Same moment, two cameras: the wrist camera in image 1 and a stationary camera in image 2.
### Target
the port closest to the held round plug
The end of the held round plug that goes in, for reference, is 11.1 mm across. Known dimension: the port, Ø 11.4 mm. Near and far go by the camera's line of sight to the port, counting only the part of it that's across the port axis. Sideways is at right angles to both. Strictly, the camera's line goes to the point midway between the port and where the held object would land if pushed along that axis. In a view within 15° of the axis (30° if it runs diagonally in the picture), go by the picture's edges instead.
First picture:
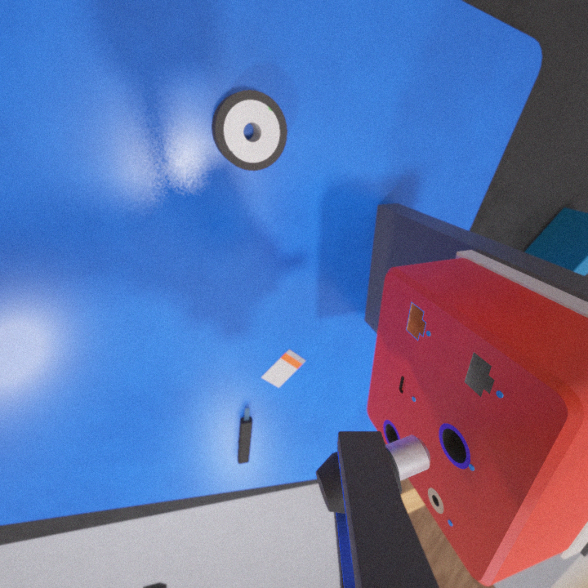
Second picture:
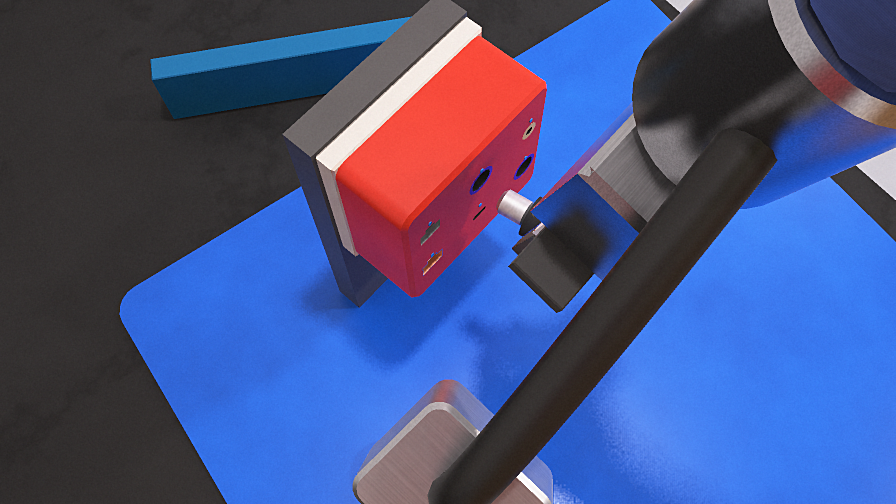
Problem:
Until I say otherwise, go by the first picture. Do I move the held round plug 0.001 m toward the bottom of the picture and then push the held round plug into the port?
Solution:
No. Tilt the held round plug's back end 4.0° toward the top of the picture and 7.3° to the near side, pivoting on its tip. Then make that move, and guide it straight in.
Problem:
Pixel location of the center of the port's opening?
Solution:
(453, 445)
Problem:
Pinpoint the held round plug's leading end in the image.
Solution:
(423, 449)
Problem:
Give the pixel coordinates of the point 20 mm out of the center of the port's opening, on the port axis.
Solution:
(403, 461)
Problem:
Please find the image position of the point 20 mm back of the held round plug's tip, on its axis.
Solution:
(369, 471)
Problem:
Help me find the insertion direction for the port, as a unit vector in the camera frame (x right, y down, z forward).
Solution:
[0.95, -0.14, 0.27]
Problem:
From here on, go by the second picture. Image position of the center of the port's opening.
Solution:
(481, 180)
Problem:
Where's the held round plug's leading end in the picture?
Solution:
(501, 199)
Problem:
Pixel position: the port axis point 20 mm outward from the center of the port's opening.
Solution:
(517, 208)
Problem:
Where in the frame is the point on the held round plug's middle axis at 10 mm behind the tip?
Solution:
(521, 211)
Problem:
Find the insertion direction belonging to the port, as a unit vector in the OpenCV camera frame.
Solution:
[-0.75, -0.60, 0.27]
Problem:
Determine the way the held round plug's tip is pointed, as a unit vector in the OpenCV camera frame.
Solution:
[-0.84, -0.50, 0.22]
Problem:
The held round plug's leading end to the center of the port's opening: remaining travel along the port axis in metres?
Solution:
0.012 m
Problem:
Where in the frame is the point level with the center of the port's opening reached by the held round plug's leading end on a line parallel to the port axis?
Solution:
(479, 183)
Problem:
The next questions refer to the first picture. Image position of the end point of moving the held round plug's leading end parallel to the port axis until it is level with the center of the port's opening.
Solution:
(451, 441)
